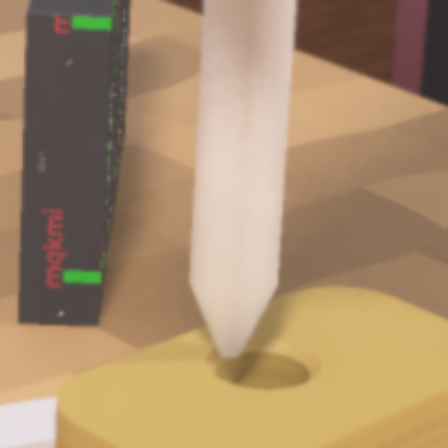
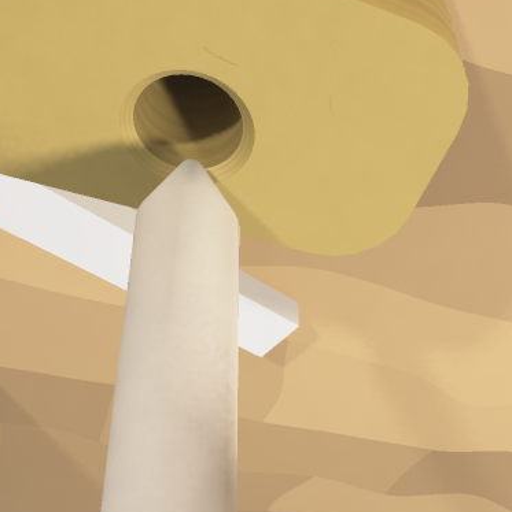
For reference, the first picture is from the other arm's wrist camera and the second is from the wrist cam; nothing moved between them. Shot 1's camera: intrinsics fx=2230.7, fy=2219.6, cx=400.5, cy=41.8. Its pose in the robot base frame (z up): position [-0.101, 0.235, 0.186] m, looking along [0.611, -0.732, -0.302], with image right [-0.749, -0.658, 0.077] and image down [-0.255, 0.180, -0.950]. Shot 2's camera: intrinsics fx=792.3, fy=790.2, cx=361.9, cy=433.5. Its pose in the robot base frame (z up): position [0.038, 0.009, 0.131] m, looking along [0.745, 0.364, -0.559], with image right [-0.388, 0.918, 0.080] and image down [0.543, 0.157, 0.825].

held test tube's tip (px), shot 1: (229, 353)
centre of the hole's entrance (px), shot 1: (263, 363)
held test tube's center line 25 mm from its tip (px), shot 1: (238, 195)
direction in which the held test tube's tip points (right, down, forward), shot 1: [-0.08, 0.95, 0.30]
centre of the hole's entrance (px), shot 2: (188, 131)
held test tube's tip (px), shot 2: (191, 169)
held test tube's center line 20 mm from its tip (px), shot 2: (184, 276)
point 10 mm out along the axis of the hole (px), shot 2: (184, 182)
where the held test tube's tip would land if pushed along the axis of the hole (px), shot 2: (191, 168)
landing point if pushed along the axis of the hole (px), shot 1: (229, 353)
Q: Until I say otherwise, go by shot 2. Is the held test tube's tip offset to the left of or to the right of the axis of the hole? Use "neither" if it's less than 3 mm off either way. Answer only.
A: neither
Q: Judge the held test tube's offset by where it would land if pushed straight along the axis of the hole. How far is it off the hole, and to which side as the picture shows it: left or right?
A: 1 mm to the right
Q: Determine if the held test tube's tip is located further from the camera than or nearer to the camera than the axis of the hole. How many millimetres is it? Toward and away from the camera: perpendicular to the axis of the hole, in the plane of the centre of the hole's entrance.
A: 6 mm further
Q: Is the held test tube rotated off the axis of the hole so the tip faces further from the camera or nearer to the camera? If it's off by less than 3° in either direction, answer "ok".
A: ok
